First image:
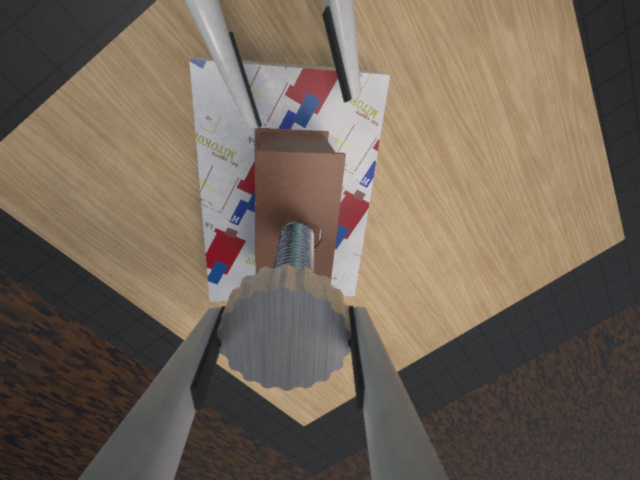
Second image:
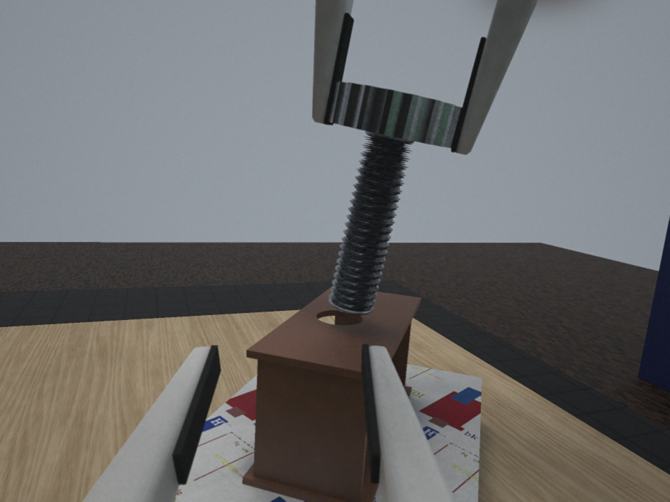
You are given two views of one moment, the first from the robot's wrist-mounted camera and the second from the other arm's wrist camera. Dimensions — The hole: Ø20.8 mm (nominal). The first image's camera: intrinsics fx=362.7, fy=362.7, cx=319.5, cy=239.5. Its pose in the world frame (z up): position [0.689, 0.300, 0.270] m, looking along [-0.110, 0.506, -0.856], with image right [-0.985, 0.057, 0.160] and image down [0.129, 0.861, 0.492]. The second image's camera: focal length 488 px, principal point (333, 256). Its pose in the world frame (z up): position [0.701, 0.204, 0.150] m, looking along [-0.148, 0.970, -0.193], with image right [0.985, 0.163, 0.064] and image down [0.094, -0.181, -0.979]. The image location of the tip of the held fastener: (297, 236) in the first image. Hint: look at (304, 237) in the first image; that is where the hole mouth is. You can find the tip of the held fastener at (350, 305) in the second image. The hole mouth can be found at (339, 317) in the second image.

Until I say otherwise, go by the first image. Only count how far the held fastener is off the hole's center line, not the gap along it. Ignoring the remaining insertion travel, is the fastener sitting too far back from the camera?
No.
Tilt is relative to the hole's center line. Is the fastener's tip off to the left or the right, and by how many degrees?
The right, 8°
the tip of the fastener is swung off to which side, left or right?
right
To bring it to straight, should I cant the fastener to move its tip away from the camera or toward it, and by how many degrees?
Tip toward the camera, 5°
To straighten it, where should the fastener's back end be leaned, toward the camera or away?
It should be leaned away from the camera.
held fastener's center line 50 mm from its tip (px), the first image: (291, 285)
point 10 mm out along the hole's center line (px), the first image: (307, 245)
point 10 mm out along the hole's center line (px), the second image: (341, 295)
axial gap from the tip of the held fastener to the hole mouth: 7.5 mm
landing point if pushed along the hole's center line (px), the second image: (349, 322)
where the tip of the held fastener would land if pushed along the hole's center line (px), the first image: (295, 230)
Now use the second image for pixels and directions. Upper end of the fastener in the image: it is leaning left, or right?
right
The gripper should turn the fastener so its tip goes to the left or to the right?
So the tip goes to the right.
